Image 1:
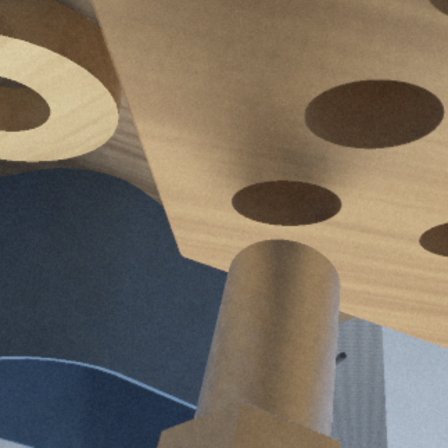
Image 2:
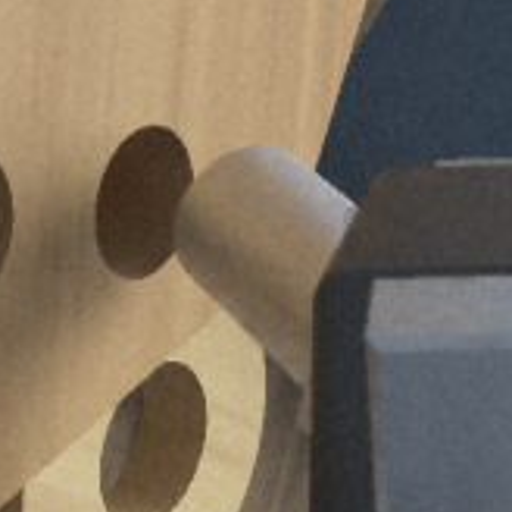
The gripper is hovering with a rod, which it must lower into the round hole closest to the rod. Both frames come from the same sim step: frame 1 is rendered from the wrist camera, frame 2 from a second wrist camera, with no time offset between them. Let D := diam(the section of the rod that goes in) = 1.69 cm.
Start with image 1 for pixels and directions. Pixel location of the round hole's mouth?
[286, 204]
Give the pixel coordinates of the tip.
[283, 282]
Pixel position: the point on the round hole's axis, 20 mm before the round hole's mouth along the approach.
[284, 331]
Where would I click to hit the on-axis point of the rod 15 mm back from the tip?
[272, 359]
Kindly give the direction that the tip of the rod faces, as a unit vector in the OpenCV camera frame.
[0.21, -0.53, 0.82]
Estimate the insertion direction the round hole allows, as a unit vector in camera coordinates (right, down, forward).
[0.08, -0.86, 0.50]
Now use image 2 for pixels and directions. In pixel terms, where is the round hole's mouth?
[145, 202]
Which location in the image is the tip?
[244, 217]
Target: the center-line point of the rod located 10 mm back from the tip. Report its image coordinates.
[290, 258]
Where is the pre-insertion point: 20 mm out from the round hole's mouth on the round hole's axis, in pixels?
[298, 232]
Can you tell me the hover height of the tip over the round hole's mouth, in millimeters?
12.3
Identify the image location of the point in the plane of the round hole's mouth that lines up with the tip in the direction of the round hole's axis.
[153, 199]
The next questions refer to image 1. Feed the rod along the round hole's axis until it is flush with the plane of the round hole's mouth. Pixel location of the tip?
[284, 207]
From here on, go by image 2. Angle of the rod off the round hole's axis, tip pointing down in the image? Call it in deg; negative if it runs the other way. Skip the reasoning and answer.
-19
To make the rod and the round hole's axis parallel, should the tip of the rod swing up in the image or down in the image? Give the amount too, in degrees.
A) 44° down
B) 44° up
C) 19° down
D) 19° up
C
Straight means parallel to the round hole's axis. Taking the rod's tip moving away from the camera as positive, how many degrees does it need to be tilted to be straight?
-21°
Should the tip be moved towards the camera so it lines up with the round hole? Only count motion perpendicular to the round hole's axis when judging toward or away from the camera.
yes
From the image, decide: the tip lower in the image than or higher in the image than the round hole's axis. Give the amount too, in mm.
0.5 mm higher
